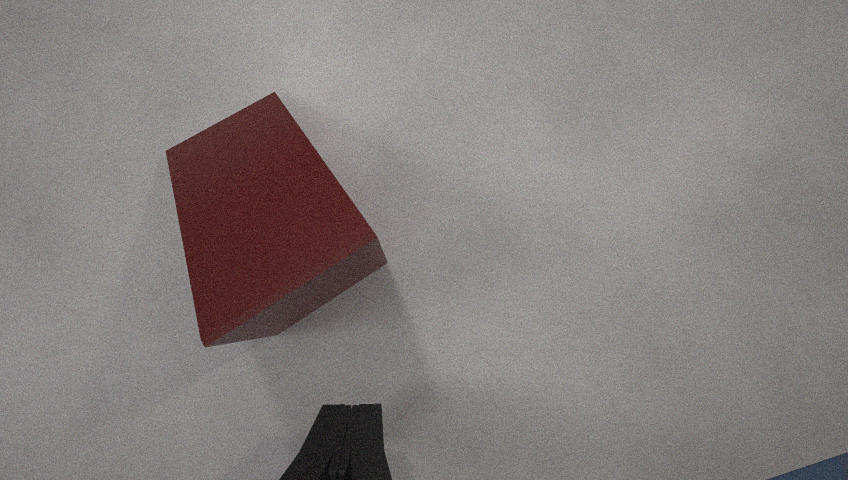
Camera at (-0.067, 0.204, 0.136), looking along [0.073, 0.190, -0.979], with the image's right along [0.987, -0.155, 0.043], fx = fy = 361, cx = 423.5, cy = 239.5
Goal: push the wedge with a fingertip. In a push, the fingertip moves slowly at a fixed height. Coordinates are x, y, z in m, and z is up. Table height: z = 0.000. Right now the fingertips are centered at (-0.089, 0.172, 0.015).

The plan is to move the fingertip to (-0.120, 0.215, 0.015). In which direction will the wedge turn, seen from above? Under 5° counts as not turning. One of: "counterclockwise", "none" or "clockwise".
clockwise
